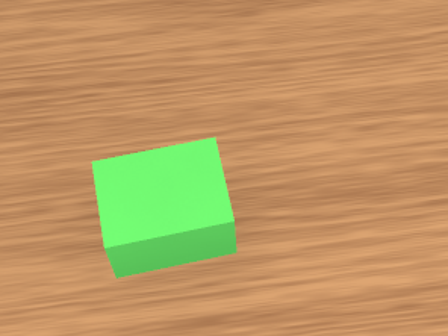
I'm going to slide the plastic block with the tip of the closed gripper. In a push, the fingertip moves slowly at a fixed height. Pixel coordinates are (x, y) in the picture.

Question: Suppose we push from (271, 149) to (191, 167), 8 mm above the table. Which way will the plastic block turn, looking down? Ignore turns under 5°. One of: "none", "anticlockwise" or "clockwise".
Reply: anticlockwise
